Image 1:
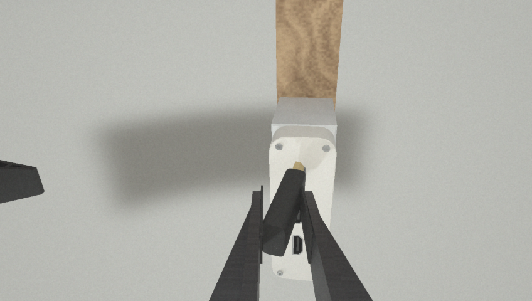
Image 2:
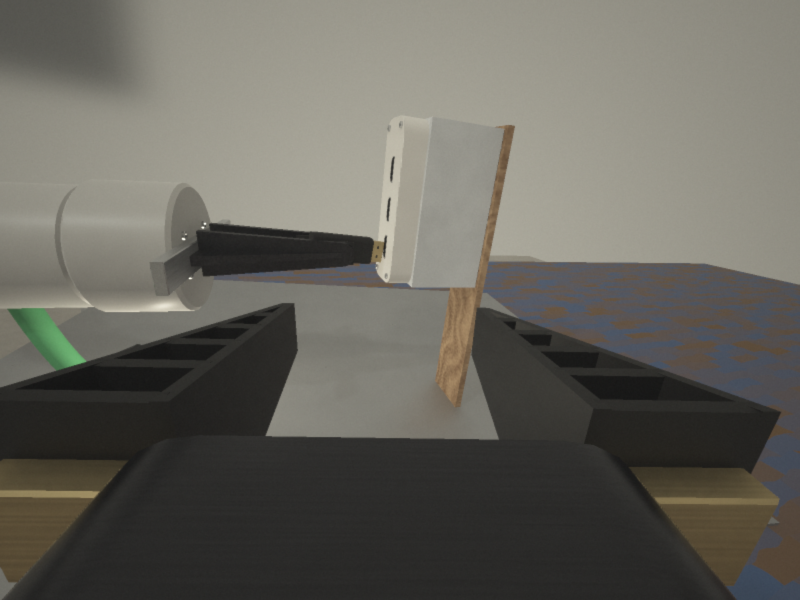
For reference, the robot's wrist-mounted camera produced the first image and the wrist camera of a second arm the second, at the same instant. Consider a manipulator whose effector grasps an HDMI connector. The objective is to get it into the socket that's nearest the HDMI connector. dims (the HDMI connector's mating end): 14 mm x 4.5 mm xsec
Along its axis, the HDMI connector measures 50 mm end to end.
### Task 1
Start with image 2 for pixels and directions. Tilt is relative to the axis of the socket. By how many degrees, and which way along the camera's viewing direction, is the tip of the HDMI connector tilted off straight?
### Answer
11° away from the camera

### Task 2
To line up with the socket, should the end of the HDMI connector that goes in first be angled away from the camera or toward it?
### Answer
toward

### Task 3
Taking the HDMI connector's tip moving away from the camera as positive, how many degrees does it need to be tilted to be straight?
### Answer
-11°

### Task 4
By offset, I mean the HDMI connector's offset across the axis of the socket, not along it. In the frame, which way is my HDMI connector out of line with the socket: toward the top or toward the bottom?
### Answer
bottom

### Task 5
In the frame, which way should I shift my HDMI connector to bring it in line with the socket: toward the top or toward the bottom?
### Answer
top
